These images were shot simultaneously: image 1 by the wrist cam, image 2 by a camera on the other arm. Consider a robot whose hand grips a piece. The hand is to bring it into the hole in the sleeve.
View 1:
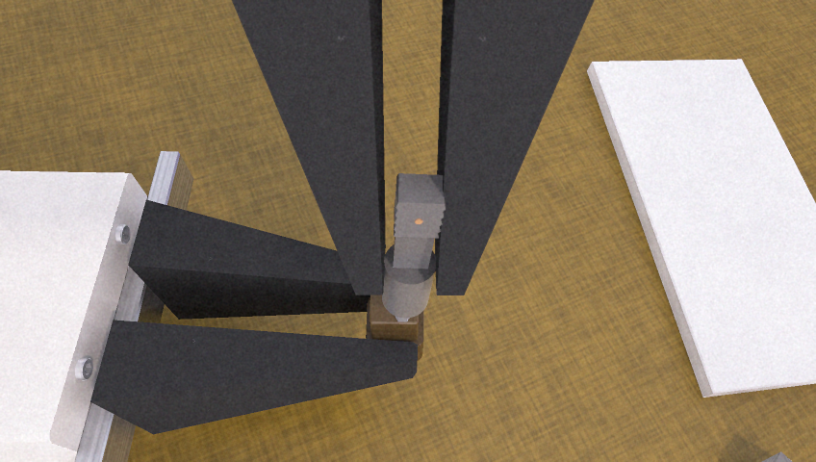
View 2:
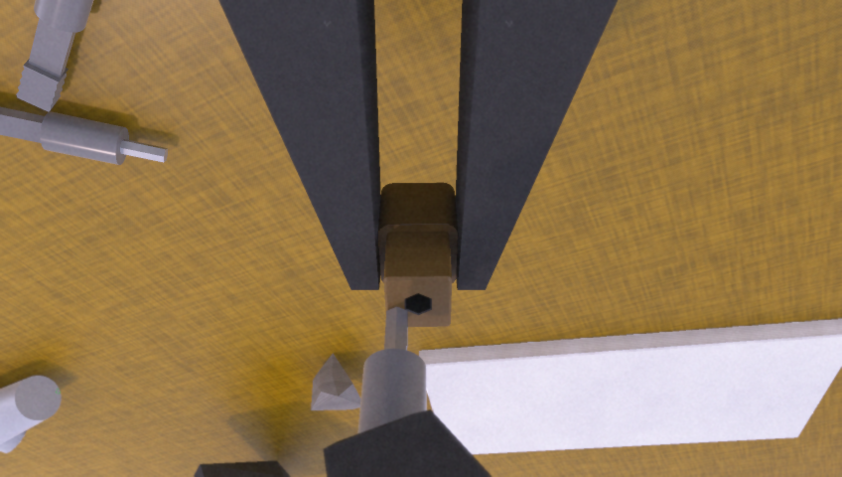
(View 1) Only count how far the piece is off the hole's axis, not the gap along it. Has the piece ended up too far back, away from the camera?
No

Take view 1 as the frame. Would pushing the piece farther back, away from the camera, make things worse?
No

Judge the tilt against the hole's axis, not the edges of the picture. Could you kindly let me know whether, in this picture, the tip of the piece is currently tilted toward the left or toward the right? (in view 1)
The tip is tilted toward the left.

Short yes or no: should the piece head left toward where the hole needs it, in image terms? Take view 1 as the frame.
Yes
